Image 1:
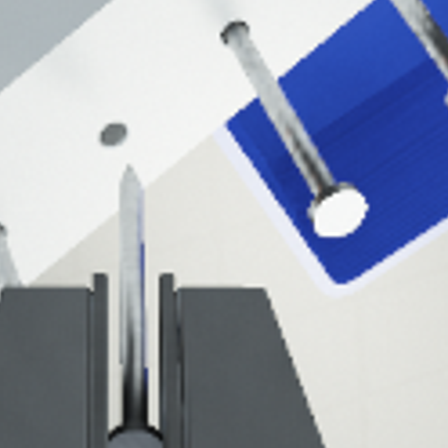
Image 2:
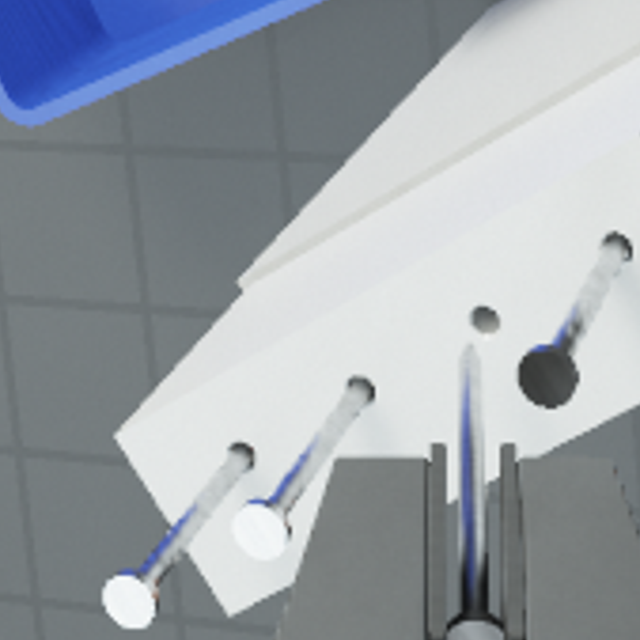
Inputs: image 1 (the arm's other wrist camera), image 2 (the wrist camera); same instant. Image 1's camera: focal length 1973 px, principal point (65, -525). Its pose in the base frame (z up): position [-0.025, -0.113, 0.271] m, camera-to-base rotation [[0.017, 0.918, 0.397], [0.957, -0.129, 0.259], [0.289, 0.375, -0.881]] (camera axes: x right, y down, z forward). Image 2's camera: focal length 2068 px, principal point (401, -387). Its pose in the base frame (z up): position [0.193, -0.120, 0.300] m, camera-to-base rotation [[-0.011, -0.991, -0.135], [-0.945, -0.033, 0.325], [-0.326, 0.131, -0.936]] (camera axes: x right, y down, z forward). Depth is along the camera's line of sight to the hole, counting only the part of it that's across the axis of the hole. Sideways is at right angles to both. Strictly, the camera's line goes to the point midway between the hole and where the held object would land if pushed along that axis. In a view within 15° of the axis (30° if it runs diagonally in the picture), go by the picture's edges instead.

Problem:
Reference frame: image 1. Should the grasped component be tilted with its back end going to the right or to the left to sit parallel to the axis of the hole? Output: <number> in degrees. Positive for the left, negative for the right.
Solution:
-14

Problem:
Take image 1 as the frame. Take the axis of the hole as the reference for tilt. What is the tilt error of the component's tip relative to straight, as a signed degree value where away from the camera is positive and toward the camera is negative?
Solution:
+14°

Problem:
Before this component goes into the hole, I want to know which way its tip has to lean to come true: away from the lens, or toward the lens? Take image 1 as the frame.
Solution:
Toward the lens
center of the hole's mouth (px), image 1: (113, 135)
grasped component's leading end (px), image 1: (129, 164)
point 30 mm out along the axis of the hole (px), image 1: (229, 386)
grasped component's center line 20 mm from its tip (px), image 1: (132, 312)
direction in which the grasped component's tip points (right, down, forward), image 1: [0.02, -0.27, 0.96]
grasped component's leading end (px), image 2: (469, 341)
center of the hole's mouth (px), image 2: (485, 322)
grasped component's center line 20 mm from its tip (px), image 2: (472, 496)
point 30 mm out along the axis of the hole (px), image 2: (371, 500)
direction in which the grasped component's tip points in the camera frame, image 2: [0.02, -0.27, 0.96]
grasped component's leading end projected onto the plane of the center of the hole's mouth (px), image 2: (482, 321)
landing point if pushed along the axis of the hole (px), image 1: (116, 135)
